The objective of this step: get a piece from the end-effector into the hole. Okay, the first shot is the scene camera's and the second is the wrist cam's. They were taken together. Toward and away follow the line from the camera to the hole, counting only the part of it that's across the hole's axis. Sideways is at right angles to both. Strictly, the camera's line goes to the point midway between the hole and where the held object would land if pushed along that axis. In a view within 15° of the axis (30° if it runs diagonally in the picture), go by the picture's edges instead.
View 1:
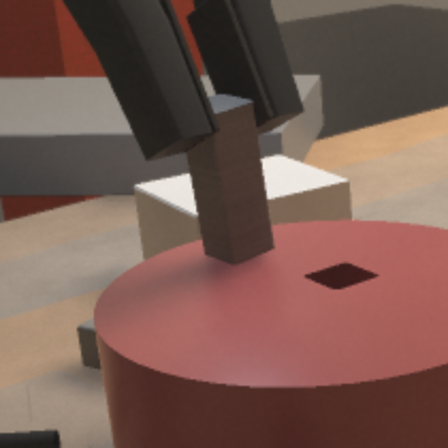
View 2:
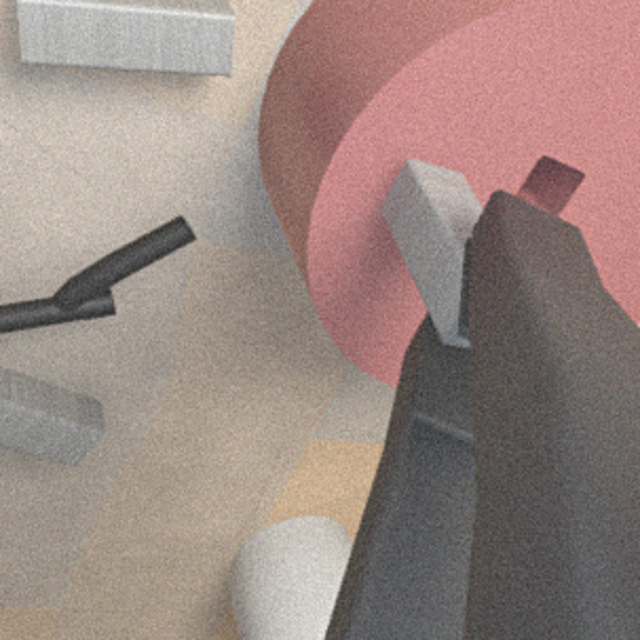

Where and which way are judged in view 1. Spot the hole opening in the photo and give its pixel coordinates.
[341, 275]

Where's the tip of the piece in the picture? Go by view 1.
[239, 250]

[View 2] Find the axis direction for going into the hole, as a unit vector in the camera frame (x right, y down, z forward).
[-0.41, -0.59, 0.70]

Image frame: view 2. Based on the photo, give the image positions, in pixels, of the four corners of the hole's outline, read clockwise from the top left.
[542, 153], [587, 173], [553, 224], [507, 206]

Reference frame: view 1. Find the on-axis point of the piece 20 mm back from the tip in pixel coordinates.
[225, 166]

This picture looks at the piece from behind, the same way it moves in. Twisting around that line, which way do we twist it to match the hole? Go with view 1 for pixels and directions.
Clockwise.

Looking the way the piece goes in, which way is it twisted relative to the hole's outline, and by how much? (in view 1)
Counterclockwise, 4.2°

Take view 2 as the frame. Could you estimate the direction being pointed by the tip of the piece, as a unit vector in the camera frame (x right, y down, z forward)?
[-0.37, -0.65, 0.66]

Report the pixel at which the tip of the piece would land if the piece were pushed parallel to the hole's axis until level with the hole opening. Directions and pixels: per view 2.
[418, 188]

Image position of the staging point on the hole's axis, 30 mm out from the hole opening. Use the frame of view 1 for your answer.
[332, 139]

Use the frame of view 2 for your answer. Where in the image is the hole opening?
[547, 190]

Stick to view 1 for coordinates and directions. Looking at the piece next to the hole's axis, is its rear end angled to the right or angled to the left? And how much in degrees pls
3.5° left

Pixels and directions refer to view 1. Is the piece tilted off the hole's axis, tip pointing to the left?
No

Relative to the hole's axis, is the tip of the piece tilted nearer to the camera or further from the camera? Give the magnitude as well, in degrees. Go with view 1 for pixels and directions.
3.1° further

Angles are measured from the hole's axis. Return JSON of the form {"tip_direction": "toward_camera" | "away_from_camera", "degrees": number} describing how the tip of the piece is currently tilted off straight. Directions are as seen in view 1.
{"tip_direction": "away_from_camera", "degrees": 3.1}

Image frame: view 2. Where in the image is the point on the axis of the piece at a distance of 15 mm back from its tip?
[449, 244]

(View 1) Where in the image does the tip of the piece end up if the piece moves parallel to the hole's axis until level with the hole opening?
[240, 257]

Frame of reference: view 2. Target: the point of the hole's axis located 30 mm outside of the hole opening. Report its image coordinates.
[626, 278]

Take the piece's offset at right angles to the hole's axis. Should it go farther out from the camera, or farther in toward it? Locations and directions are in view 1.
Farther in toward the camera, 16 mm.

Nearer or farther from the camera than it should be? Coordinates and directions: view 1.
farther

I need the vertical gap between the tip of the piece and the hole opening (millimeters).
2

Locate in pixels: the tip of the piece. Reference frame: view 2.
[421, 193]

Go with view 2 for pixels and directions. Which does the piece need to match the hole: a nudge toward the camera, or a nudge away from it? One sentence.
It needs a nudge away from the camera.

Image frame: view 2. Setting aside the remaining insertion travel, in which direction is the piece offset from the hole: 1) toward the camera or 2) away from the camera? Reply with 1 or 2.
1
